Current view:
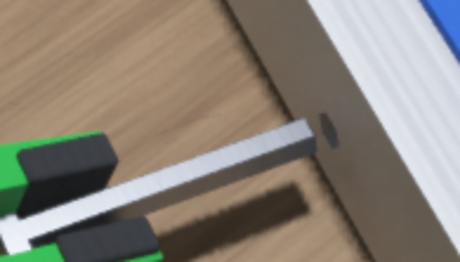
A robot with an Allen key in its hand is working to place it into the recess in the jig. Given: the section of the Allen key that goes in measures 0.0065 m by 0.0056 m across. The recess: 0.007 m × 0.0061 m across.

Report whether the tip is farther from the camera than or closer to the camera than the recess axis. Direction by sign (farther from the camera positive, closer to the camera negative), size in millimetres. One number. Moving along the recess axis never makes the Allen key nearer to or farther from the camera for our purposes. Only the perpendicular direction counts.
-1.2

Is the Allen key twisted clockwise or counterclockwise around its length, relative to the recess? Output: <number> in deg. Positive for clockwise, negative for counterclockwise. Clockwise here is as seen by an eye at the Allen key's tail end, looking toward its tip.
0

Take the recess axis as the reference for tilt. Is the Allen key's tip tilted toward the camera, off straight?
No.

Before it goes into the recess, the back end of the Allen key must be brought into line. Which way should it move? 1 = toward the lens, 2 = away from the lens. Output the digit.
2

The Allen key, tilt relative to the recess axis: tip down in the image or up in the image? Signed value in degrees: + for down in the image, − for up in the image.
1
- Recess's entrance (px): (329, 131)
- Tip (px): (308, 135)
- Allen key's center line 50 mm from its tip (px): (11, 243)
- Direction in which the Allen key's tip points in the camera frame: [0.92, -0.30, 0.25]
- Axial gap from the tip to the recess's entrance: 3.7 mm
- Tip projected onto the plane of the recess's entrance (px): (330, 127)
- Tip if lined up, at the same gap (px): (308, 139)
